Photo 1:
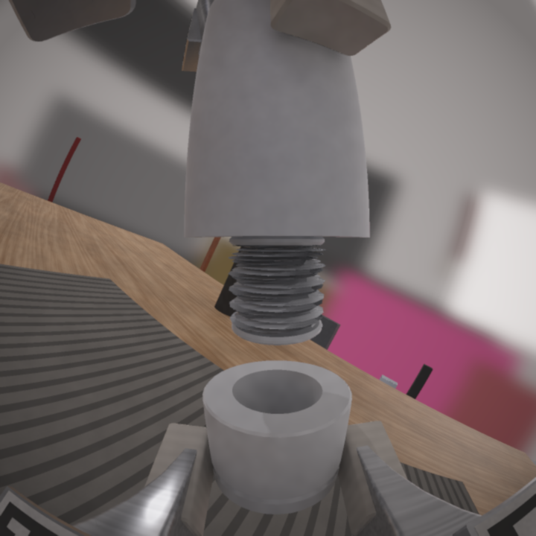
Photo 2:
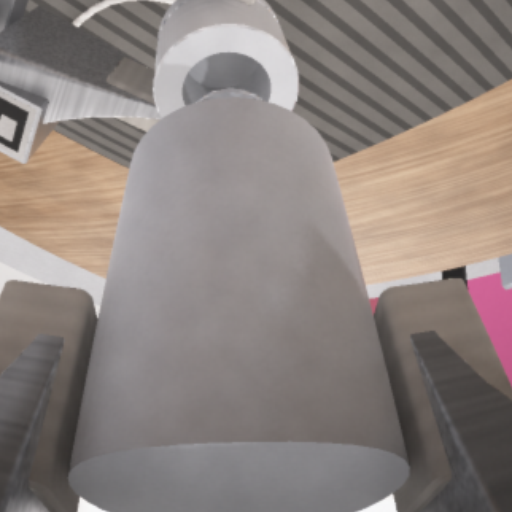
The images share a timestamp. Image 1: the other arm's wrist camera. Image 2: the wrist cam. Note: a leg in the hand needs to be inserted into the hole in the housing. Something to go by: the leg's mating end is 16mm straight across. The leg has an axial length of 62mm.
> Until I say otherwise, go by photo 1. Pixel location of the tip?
(276, 328)
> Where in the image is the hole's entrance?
(277, 388)
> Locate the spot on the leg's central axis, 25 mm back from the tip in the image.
(276, 179)
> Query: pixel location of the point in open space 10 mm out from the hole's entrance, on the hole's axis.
(278, 339)
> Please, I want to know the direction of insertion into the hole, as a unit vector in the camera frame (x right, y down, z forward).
[0.00, 1.00, 0.05]
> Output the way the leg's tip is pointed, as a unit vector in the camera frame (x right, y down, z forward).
[0.00, 0.99, 0.12]
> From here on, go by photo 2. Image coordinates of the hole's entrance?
(226, 91)
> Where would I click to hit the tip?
(230, 126)
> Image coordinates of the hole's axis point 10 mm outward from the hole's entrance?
(231, 121)
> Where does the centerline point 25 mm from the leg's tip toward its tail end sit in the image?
(232, 228)
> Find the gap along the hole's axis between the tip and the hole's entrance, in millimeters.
12
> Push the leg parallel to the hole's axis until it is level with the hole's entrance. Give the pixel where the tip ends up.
(225, 89)
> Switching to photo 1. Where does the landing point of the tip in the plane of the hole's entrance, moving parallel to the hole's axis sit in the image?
(276, 389)
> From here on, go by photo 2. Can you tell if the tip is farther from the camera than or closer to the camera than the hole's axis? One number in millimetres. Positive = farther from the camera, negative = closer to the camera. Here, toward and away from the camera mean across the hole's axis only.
0
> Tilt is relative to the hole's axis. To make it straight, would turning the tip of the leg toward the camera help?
Yes
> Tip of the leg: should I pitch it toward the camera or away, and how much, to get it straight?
Toward, 2°
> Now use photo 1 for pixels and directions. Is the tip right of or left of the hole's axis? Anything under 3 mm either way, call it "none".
none
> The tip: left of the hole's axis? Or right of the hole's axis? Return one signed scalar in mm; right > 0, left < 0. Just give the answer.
0
